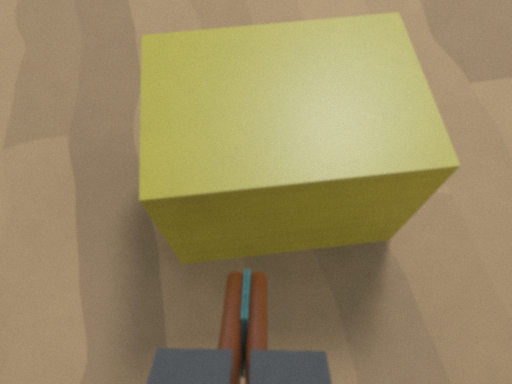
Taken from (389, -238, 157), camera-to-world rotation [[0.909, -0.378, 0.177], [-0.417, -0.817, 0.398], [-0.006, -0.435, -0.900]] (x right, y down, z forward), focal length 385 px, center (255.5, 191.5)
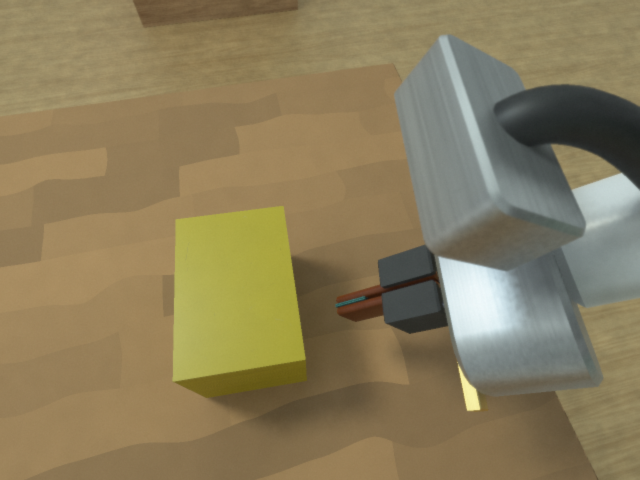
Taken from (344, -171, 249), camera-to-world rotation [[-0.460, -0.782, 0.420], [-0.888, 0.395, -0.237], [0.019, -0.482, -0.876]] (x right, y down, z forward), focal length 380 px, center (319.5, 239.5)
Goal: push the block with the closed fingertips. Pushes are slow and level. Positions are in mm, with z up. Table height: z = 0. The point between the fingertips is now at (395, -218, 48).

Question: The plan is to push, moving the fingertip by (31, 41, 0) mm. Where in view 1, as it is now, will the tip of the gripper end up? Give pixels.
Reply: (281, 145)

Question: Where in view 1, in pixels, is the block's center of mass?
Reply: (280, 149)

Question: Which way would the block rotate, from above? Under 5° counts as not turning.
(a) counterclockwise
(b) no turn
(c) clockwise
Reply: b

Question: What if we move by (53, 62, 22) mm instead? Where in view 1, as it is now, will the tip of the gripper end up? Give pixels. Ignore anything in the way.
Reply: (318, 28)

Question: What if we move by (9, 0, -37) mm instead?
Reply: (272, 305)

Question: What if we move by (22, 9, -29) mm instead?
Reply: (294, 264)

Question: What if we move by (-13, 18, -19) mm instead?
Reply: (190, 274)

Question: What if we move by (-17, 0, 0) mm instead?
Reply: (189, 324)

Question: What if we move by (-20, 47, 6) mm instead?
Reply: (122, 176)
